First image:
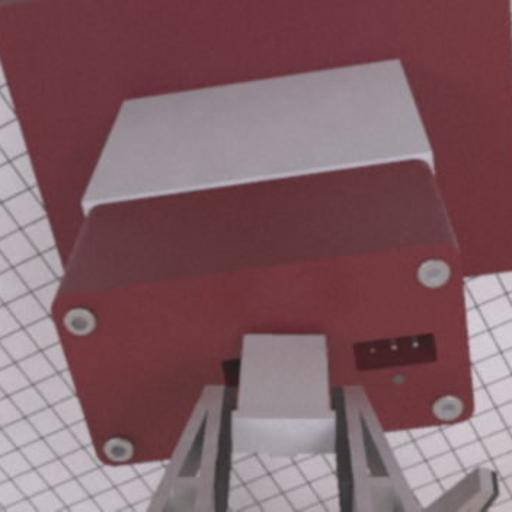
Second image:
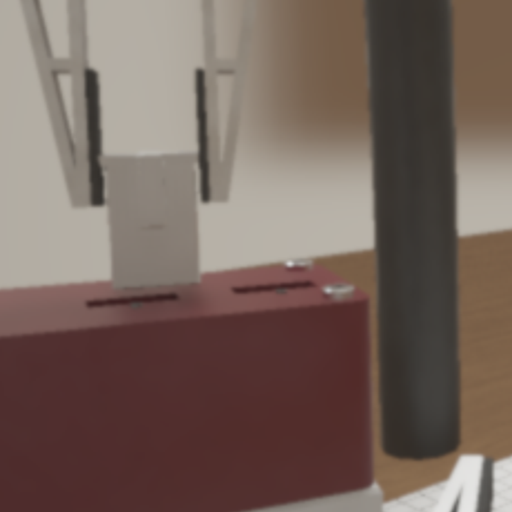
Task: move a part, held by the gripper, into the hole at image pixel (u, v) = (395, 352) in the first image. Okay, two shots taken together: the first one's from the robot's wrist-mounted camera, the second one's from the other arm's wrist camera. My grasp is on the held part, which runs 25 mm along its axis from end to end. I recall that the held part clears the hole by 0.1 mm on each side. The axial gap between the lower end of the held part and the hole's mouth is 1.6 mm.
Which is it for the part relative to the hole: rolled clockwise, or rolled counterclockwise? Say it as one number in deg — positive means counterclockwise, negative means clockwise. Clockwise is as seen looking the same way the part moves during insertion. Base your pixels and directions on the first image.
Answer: -9
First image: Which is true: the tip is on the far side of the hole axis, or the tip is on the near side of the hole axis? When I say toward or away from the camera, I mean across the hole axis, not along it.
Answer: near side
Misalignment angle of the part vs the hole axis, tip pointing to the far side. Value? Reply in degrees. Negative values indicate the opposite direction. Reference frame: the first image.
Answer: 2
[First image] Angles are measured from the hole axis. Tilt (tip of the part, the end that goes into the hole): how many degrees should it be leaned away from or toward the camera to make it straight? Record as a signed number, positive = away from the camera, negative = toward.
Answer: -2°
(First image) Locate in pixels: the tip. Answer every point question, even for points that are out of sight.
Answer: [284, 348]
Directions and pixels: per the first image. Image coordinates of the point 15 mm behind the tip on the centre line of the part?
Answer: [284, 397]
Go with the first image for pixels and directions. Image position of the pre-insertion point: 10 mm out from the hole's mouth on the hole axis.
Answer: [401, 385]
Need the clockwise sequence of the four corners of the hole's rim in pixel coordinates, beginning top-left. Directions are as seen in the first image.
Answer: [352, 343], [434, 332], [437, 361], [356, 372]
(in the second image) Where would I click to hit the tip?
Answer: [158, 284]
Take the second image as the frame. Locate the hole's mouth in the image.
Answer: [274, 287]
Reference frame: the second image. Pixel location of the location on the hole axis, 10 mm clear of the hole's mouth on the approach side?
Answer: [272, 237]
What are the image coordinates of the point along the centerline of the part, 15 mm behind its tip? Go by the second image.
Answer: [153, 206]
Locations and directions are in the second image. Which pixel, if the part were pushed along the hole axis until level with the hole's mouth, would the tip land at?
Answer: [158, 292]
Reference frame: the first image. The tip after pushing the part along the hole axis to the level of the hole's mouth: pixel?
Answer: [284, 344]
